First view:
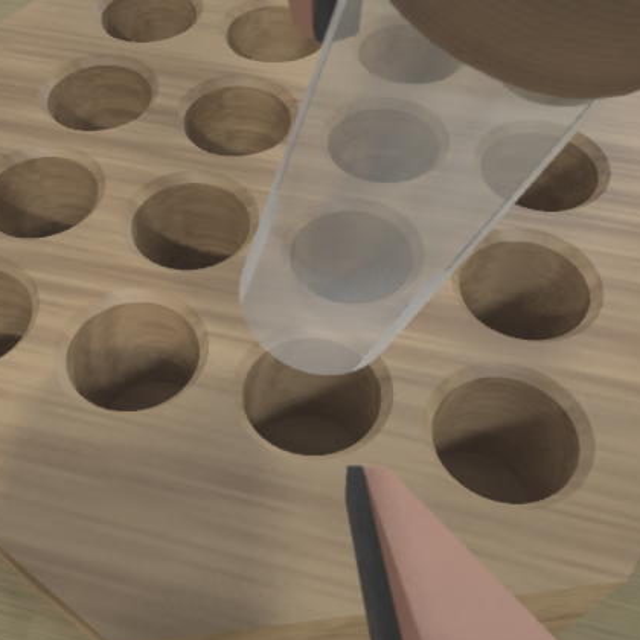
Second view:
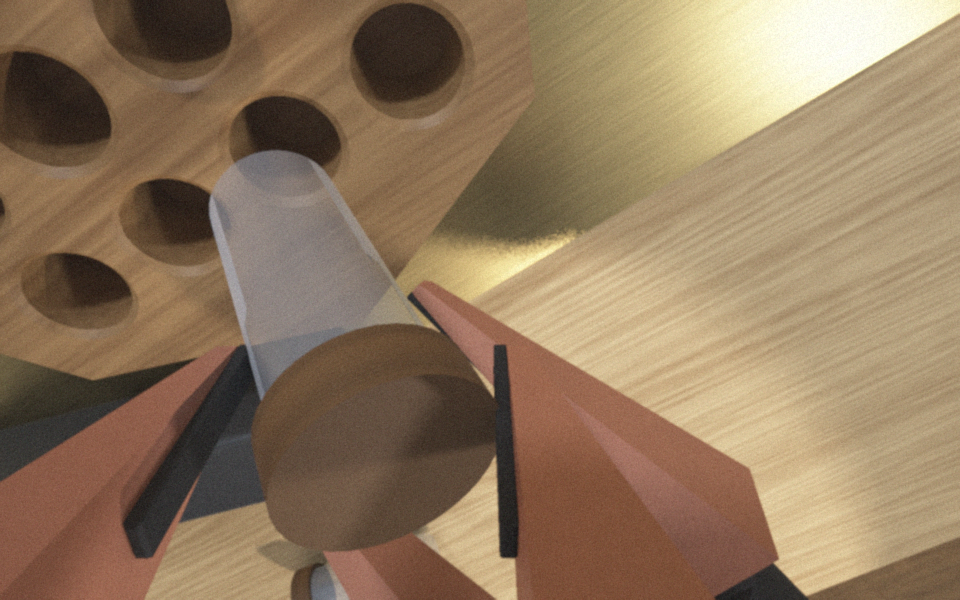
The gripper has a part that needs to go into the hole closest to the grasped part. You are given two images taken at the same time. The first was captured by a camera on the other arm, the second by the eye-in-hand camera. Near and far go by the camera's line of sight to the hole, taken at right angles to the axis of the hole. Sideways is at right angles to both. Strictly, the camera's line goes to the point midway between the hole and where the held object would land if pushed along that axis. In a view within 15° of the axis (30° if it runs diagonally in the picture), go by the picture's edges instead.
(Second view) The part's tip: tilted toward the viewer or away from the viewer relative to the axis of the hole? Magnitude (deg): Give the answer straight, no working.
away, 7 deg

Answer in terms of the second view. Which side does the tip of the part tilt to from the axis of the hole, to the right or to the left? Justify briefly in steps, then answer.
Tip at (275, 207)
50 mm back along its center line: (341, 353)
If it were straight, that would be at (242, 379)
The difference has a component of 91.9 px to the right
At about 6.83 px/mm, that's 91.9 / 6.83 = 13.5 mm
Its back end leans asin(13.5 / 50) = 16° that way, so its tip points to the left
So: left

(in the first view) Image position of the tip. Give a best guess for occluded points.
(318, 301)

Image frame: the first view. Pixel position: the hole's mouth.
(311, 388)

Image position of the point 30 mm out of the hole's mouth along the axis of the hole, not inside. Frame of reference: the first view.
(319, 283)

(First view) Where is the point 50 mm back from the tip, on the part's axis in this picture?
(456, 67)

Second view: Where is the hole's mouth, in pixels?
(285, 152)

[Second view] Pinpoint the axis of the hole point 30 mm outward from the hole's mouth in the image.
(273, 218)

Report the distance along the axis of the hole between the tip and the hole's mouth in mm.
25.6 mm

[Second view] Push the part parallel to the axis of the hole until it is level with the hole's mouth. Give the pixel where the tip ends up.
(285, 152)

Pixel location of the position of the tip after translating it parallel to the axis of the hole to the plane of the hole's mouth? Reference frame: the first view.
(311, 388)

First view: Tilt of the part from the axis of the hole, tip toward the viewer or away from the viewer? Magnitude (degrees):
away, 11 deg

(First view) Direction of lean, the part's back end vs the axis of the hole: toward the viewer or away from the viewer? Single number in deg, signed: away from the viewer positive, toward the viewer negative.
-11

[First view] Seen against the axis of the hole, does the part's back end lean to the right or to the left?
right

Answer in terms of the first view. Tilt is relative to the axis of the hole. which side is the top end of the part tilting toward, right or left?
right
